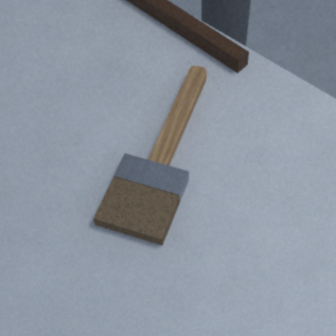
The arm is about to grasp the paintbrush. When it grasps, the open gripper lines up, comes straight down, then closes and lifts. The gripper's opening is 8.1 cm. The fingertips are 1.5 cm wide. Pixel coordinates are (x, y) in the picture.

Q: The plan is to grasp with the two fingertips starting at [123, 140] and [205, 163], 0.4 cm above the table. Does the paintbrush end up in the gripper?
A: Yes.
